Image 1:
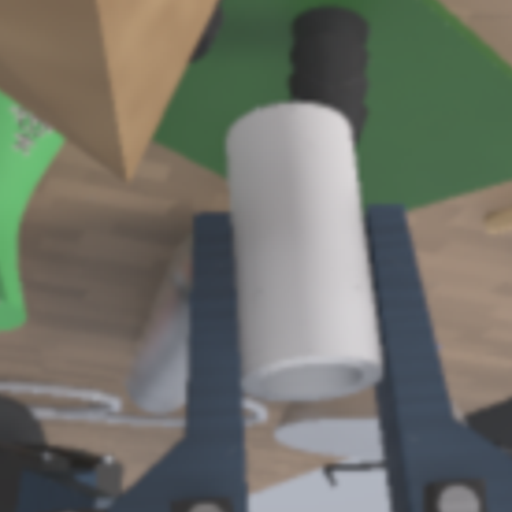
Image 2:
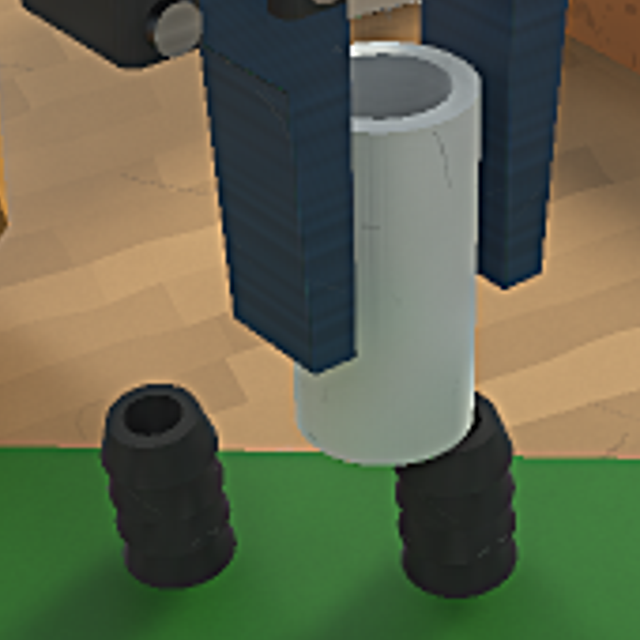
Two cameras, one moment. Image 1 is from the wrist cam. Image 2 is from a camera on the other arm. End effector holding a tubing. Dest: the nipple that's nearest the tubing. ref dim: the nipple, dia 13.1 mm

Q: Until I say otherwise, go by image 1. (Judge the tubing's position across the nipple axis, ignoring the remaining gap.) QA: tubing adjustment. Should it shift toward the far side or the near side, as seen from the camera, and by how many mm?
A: Far side, 3.8 mm
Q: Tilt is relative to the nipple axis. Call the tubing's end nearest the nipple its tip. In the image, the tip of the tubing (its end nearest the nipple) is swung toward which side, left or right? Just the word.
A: left
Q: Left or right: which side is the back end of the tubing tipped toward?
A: Right
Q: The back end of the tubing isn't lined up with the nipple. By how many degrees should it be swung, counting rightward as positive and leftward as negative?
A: -8°
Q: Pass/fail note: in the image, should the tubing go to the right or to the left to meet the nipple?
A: To the right
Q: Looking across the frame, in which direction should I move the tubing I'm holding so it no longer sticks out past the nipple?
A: To the right.
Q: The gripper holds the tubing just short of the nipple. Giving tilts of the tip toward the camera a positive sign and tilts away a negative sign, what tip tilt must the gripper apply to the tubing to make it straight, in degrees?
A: +3°
